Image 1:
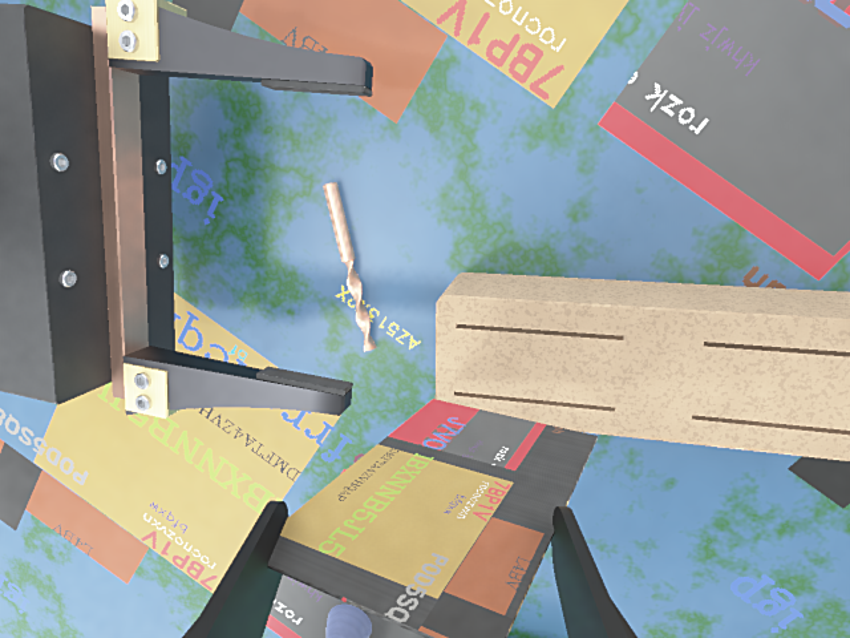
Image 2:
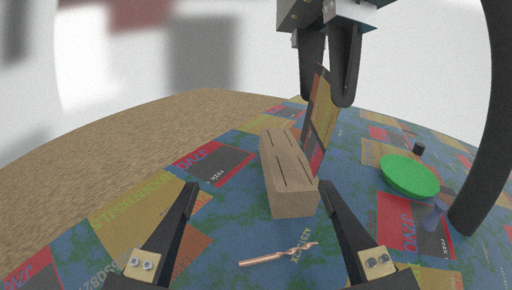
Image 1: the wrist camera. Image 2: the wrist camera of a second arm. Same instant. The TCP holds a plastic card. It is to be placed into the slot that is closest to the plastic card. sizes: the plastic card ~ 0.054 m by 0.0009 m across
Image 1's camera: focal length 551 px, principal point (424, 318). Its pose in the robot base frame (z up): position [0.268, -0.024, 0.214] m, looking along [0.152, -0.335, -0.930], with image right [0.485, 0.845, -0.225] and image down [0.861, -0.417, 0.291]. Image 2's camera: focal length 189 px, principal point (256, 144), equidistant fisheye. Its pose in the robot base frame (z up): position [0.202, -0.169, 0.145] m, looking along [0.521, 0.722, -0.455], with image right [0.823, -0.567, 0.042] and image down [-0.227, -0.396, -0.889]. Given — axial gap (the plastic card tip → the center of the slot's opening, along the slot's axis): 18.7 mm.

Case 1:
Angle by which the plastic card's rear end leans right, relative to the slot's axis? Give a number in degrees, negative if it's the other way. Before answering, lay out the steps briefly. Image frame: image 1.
Tip at (510, 417)
50 mm back along its center line: (440, 500)
If it were straight, that would be at (492, 516)
The difference has a component of 54.4 px left
At about 4.3 px/mm, that's 54.4 / 4.3 = 12.7 mm
Its rear end leans asin(12.7 / 50) = 15° that way, so its tip points right
So: -15
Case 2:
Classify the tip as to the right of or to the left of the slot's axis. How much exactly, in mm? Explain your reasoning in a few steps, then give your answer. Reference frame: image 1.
Tip at (510, 417), slot at (532, 401)
Gap along the axis ≈ 18.7 mm
Pushed straight in, it lands at (514, 392)
Its miss has a component of 19.1 px left
Scale that way ≈ 2.95 px/mm
Offset = 19.1 / 2.95 = 6.5 mm
So: left, 6.5 mm
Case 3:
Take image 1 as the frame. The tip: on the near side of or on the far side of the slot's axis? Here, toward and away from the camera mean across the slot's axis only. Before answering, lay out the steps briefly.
Image 1: tip at (510, 417), slot at (532, 401)
Image 2: tip at (306, 156), slot at (304, 168)
Let g be the gap along the axis, d the offset away from image 1's camera, and s the offset to the right in image 1
s ≈ -6.5 mm
In image 1 it looks 5.8 mm out along the axis: 0.43 g + 0.9 d + 0.03 s = 5.8
In image 2 it looks 12.1 mm out along the axis: 0.84 g + 0.18 d + 0.51 s = 12.1
Solving: g = 18.9 mm, d = -2.3 mm
So: near side
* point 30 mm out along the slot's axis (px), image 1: (528, 445)
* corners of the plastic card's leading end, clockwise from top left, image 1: (437, 399), (593, 434), (592, 437), (437, 401)
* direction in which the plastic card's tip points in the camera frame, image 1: [0.46, -0.25, 0.85]
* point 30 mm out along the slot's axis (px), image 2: (309, 143)
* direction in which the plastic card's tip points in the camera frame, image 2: [-0.04, 0.75, 0.67]
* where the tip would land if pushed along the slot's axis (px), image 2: (303, 172)
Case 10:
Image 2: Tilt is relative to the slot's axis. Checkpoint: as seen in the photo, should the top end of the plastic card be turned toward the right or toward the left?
left
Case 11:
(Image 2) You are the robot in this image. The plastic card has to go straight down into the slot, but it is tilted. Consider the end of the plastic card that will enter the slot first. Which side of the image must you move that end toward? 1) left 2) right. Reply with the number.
2
